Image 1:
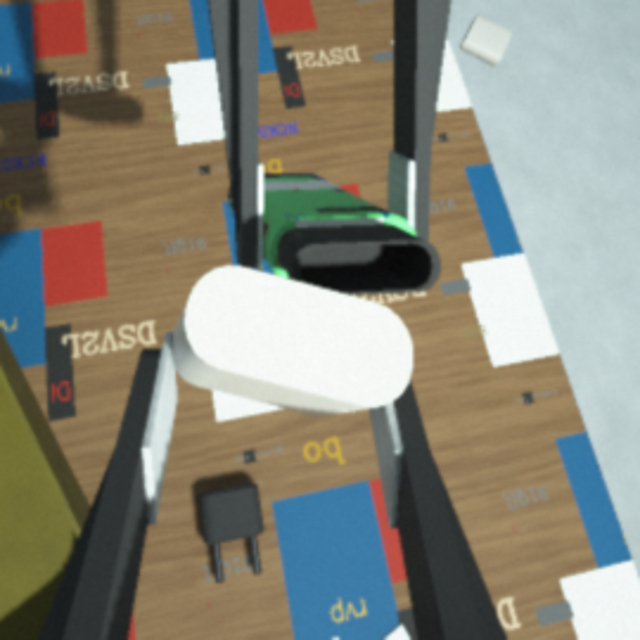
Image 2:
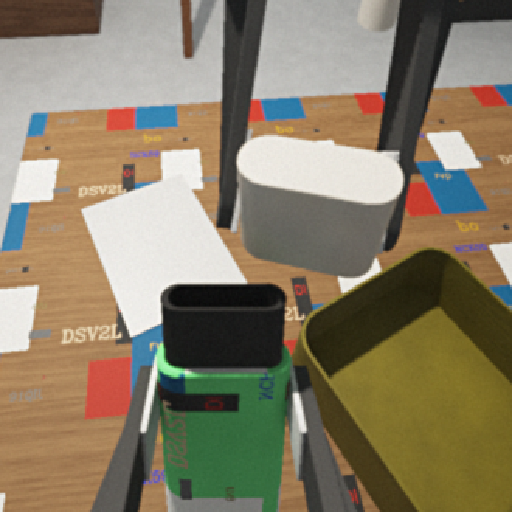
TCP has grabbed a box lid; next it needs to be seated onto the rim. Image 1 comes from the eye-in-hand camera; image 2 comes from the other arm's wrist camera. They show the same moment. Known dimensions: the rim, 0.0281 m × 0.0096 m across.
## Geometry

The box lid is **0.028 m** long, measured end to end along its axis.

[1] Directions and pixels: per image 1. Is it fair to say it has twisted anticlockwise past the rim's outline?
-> No
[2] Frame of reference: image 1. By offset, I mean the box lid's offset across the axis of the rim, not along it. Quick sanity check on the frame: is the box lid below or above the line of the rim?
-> Below
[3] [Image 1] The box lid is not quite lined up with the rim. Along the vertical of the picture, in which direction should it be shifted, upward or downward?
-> Upward
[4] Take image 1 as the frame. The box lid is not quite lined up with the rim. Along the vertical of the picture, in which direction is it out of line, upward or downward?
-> Downward
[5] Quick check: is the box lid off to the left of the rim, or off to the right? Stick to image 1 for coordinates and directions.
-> It's off to the left.
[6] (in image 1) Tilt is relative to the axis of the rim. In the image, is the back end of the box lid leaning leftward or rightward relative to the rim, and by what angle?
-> Rightward, 3°
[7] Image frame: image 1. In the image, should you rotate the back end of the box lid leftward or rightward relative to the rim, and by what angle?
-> Leftward, 3°
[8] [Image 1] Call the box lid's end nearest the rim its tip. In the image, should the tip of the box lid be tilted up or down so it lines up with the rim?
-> up
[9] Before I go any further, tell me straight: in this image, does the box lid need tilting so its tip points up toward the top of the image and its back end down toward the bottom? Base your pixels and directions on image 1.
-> Yes
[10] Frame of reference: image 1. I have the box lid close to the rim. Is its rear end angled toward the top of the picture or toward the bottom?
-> Top
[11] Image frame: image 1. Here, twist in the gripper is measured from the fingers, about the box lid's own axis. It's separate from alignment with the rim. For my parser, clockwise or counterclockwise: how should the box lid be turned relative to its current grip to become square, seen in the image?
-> counterclockwise
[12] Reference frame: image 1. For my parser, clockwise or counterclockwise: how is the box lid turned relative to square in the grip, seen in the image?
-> clockwise
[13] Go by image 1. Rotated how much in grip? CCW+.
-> -12°
